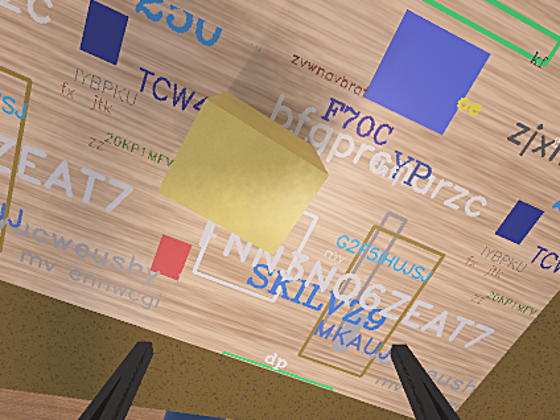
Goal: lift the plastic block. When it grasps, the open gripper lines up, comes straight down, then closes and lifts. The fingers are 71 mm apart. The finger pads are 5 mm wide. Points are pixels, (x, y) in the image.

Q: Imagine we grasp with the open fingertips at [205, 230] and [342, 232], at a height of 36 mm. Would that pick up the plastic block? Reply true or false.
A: false
